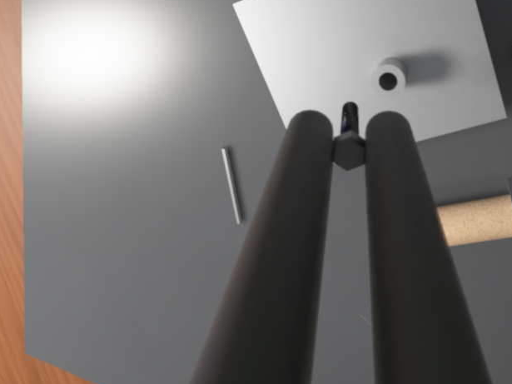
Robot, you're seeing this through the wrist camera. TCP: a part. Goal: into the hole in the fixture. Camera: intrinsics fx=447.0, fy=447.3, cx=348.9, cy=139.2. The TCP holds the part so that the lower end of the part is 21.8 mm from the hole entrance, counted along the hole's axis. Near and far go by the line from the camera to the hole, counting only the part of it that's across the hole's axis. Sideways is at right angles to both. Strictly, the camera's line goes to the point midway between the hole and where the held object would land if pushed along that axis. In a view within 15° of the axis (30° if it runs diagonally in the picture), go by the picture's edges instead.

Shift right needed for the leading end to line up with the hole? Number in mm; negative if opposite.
7.2
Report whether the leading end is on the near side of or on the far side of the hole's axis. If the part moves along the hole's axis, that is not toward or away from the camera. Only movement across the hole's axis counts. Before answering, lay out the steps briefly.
Leading end at (350, 108), hole at (388, 81)
Gap along the axis ≈ 21.8 mm
Pushed straight in, it lands at (361, 92)
Its miss has a component of 22.6 px to the far side
Scale that way ≈ 2.41 px/mm
Offset = 22.6 / 2.41 = 9.4 mm
Final answer: Far side
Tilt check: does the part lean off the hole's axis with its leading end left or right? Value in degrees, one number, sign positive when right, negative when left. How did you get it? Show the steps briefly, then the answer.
Leading end at (350, 108)
30 mm back along its center line: (349, 141)
If it were straight, that would be at (330, 139)
The difference has a component of 17.7 px right
At about 3.37 px/mm, that's 17.7 / 3.37 = 5.3 mm
Its back end leans asin(5.3 / 30) = 10° that way, so its leading end points left
Final answer: -10
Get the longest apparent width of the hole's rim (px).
19
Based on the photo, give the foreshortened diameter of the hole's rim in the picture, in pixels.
18
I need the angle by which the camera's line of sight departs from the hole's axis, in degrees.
16
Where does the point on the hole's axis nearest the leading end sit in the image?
(380, 97)
